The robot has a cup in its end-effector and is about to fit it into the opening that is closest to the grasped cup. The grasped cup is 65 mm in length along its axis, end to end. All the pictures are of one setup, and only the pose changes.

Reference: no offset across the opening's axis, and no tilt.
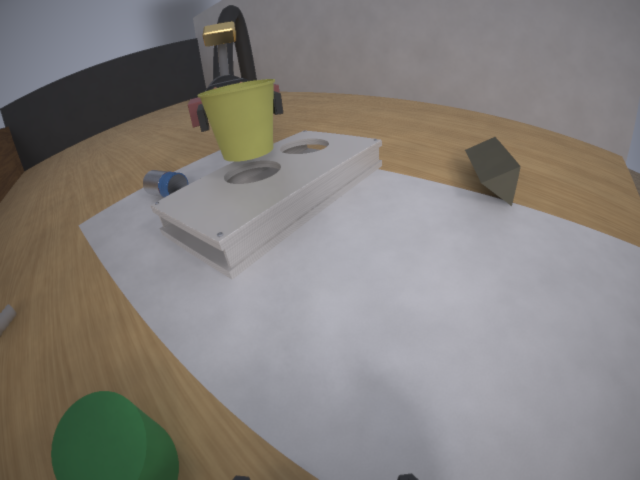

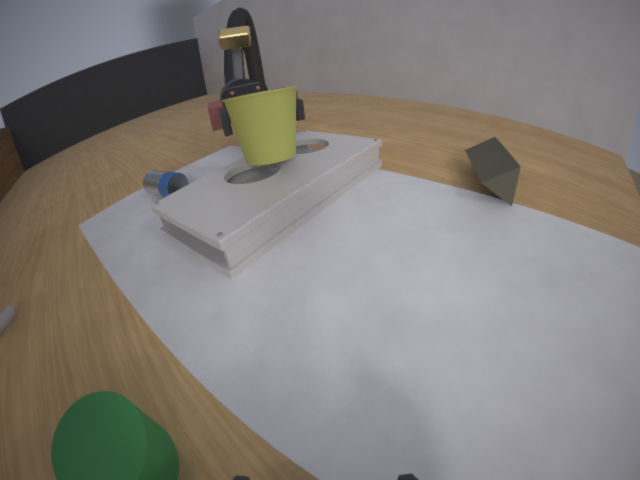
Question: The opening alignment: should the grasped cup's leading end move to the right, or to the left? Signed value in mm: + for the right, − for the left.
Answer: -20.6
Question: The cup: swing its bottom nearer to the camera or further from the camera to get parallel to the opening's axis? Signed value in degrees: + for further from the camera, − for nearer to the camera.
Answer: 5.9
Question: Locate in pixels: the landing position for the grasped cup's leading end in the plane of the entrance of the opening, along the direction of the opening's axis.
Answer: [272, 167]

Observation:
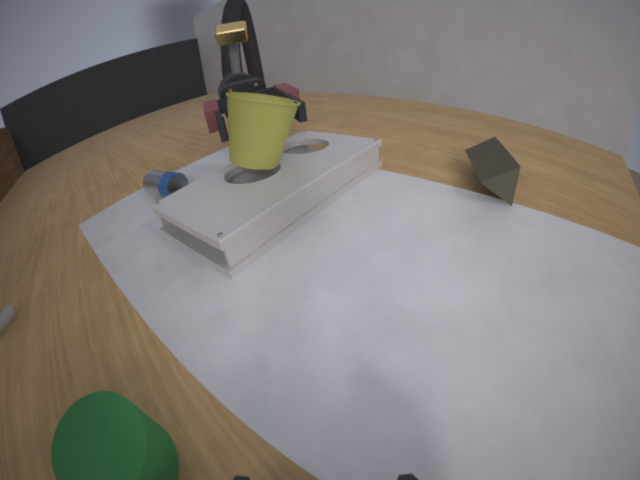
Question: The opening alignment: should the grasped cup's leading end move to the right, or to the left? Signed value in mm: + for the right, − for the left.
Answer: -3.5
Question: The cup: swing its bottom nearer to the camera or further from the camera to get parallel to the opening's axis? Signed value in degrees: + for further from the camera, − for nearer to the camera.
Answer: 0.7
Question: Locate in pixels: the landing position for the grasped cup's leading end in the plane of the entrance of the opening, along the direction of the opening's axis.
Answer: [255, 168]

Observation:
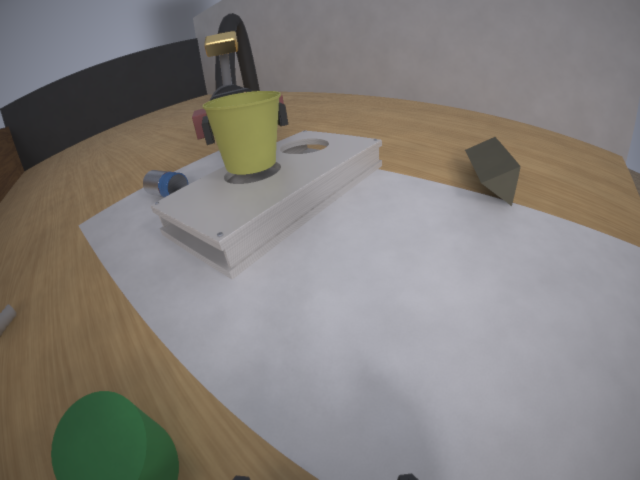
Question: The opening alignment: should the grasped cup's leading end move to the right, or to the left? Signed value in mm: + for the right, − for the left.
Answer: -0.2
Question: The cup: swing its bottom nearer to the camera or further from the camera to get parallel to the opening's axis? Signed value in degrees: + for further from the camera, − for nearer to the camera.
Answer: -2.3
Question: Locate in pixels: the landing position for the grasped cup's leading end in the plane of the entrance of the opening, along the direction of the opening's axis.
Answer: [252, 172]

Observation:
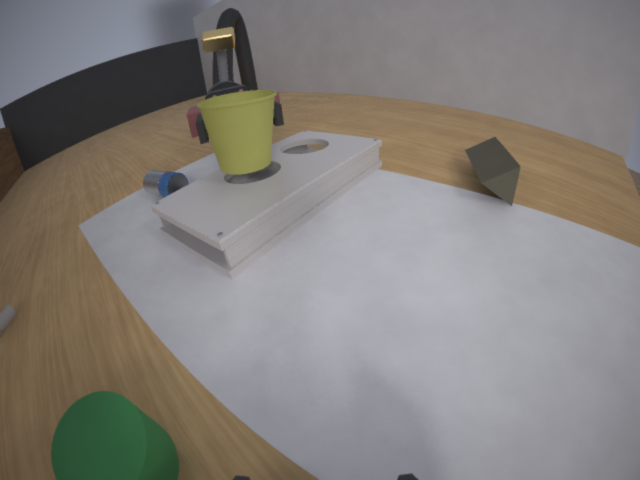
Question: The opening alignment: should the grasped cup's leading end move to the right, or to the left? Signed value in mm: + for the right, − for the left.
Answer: 4.7
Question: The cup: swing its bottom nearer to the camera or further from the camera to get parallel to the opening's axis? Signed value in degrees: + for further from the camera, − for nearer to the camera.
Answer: -1.5
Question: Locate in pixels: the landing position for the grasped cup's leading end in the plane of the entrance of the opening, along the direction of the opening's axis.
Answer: [247, 174]

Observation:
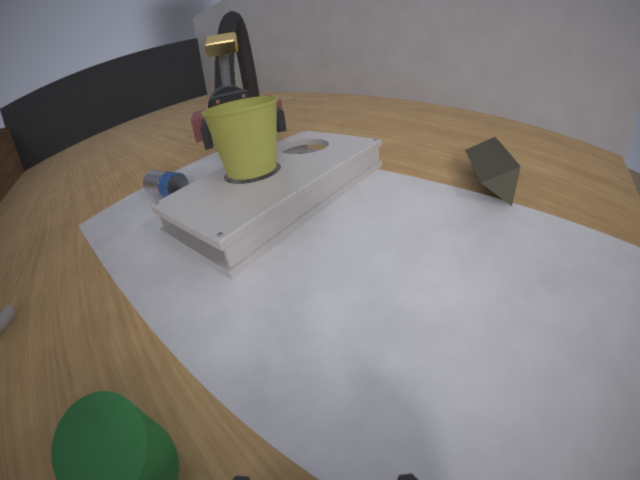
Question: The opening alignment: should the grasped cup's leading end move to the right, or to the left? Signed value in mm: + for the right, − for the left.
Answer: -0.3
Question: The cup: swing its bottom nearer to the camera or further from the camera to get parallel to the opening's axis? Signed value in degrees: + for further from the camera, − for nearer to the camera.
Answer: 0.1
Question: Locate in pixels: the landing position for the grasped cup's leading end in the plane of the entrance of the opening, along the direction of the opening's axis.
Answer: [252, 172]

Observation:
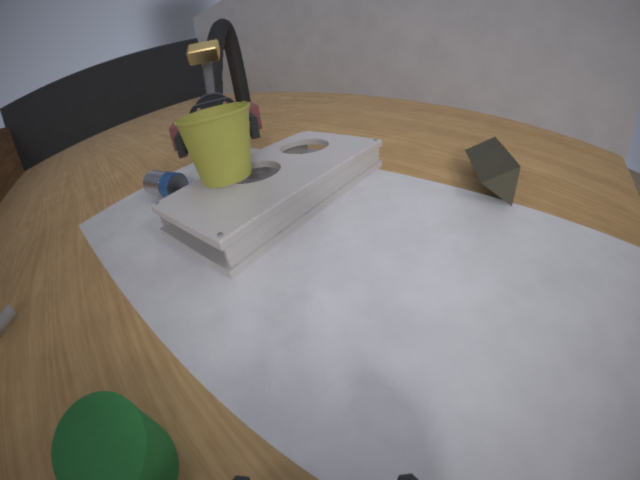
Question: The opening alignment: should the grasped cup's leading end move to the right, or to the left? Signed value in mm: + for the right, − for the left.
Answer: 24.8
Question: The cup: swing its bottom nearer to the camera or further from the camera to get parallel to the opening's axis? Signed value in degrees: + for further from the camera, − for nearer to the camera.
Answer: 0.0
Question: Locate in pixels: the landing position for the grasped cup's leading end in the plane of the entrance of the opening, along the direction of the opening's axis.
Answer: [227, 178]

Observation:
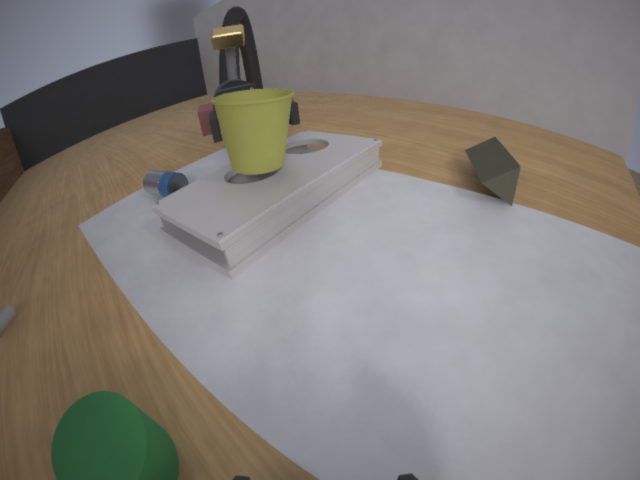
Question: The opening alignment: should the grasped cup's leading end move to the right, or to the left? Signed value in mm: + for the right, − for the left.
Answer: -6.8
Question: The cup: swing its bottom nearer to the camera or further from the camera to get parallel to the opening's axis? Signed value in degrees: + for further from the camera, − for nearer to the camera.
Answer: -2.4
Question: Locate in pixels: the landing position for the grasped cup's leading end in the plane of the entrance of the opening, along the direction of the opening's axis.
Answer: [260, 175]
